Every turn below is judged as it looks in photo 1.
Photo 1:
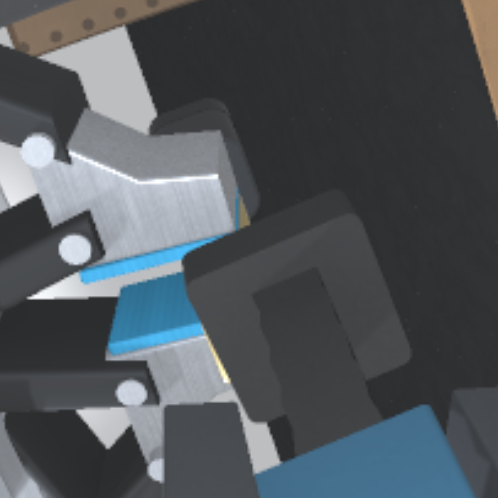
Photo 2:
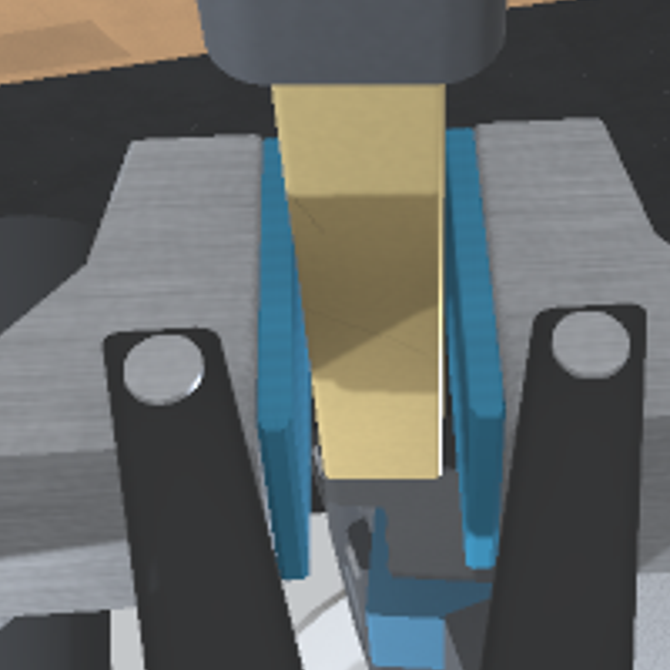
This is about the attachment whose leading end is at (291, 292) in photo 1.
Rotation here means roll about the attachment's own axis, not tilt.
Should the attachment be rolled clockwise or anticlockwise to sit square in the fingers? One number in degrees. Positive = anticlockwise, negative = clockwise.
-24
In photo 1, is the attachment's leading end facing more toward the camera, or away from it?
Away
